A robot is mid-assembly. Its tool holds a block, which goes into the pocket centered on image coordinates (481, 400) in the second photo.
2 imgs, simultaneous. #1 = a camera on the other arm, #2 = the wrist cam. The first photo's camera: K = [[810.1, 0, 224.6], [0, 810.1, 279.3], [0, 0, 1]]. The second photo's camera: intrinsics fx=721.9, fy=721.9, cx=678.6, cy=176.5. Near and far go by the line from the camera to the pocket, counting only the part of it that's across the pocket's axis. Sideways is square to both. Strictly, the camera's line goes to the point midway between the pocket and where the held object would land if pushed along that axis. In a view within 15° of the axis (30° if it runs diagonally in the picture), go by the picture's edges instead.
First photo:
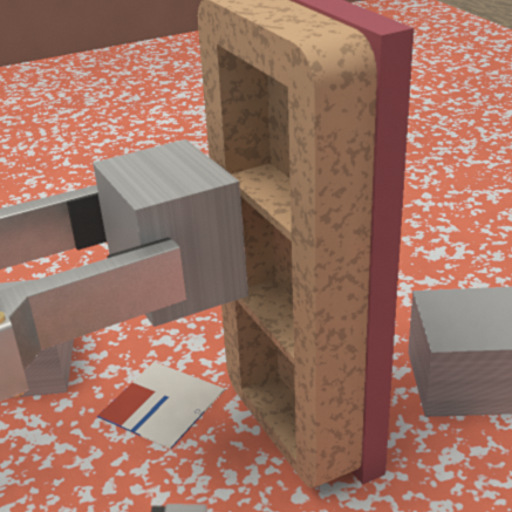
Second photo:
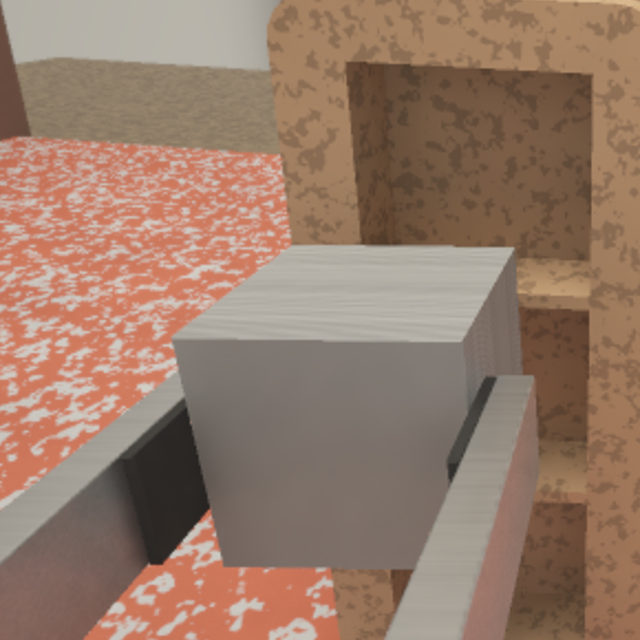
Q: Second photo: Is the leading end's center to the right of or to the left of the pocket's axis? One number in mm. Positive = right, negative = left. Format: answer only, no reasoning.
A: -19.0
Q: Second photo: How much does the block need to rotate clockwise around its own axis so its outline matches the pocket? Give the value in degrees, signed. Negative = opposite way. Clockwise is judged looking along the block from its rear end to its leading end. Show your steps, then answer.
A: Across its leading end, its midline runs from [308, 342] to [521, 345]
Matched to the pocket, that would run from [308, 338] to [521, 349]
So it's rolled about 2° counterclockwise
Final answer: 2
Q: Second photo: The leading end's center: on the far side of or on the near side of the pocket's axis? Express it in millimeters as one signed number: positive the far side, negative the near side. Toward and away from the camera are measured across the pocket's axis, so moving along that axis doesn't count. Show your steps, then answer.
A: The second photo: leading end at [414, 343], pocket at [481, 400]
The first photo: leading end at [216, 215], pocket at [259, 269]
Let g be the gap along the axis, d the offset away from the second photo's camera, and s the offset to the right in the second photo
s ≈ -19.0 mm
In the second photo it looks -5.7 mm out along the axis: 0.61 g + 0.79 d + 0.07 s = -5.7
In the first photo it looks 9.0 mm out along the axis: 0.93 g + 0.33 d - 0.17 s = 9.0
Solving: g = 11.2 mm, d = -14.2 mm
Final answer: -14.2
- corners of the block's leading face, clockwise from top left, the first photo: [186, 138], [239, 181], [248, 295], [198, 244]
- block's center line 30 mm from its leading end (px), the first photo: [140, 238]
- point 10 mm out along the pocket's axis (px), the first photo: [235, 276]
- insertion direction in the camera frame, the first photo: [0.90, -0.29, 0.33]
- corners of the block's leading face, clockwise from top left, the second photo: [292, 244], [515, 247], [526, 435], [323, 432]
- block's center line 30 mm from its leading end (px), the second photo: [353, 434]
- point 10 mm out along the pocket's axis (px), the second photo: [469, 427]
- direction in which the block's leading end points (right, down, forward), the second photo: [0.01, -0.30, 0.95]
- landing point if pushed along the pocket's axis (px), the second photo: [432, 317]
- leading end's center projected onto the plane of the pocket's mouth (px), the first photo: [244, 207]
